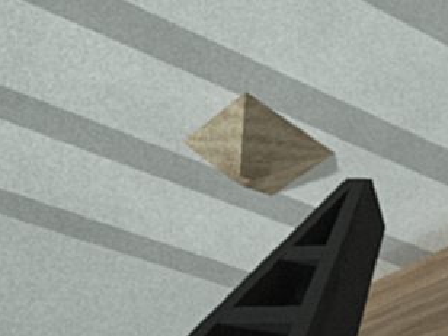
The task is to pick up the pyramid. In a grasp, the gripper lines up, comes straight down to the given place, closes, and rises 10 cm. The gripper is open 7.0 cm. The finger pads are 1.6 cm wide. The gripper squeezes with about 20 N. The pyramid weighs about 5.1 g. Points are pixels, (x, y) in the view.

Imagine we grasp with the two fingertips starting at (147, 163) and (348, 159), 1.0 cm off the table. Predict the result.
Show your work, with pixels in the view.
Way in: clear.
The fingers overlap it by 0.6 cm from their tips.
They meet a corner or a slope.
That's too steep for friction to hold.
Answer: It slips out of the fingers as they lift.
